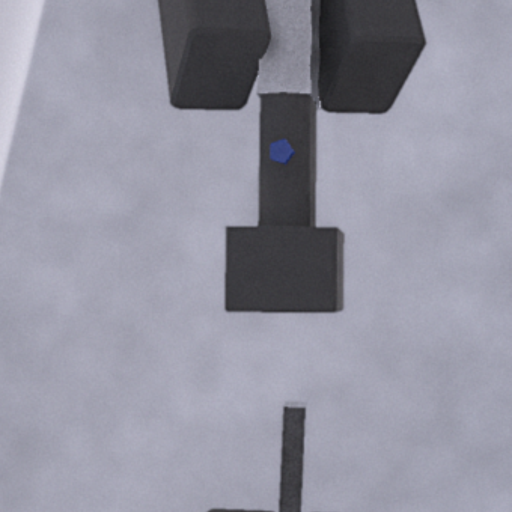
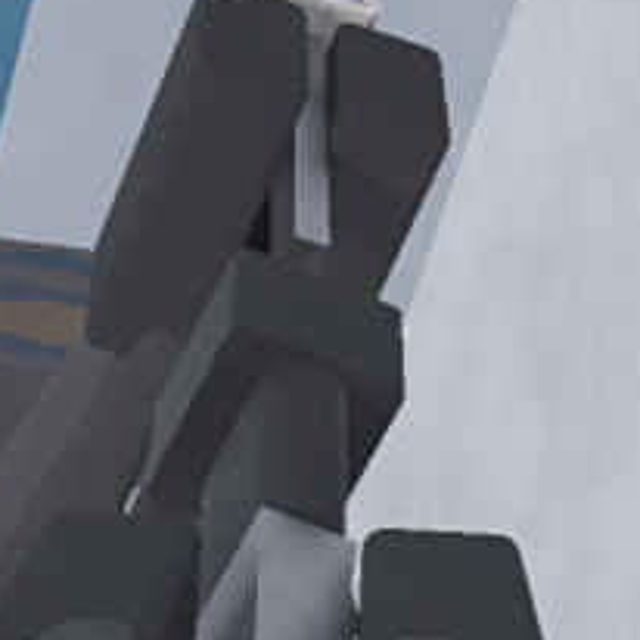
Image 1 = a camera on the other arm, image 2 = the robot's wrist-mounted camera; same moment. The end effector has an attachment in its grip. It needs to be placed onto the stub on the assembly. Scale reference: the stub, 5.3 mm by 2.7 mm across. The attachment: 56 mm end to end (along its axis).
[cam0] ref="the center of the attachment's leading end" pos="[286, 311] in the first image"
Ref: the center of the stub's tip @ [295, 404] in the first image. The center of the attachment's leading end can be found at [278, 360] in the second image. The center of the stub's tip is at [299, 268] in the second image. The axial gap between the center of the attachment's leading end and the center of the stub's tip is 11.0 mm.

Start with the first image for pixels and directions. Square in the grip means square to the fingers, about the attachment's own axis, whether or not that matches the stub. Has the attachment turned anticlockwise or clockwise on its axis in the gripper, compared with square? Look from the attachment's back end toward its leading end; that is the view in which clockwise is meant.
Clockwise
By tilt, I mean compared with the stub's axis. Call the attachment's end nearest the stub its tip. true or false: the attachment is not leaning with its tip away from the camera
true
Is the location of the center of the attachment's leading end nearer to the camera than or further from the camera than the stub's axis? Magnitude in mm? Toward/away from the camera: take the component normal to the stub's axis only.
0.6 mm nearer
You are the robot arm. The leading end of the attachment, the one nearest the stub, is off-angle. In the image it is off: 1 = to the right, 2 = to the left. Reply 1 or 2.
1
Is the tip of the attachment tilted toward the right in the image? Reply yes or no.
yes
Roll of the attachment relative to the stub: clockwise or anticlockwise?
Clockwise
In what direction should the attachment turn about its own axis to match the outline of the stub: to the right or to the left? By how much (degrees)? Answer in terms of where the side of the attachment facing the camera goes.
4° right
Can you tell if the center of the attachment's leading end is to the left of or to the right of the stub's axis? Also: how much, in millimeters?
1.5 mm left
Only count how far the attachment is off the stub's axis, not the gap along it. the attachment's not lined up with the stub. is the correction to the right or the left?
to the right
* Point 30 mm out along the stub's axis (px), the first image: [306, 154]
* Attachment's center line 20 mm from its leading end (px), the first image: [288, 145]
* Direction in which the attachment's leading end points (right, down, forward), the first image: [-0.01, 1.00, -0.07]
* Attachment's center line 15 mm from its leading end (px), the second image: [272, 493]
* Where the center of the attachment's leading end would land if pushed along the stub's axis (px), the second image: [278, 270]
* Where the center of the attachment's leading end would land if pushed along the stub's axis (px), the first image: [282, 404]
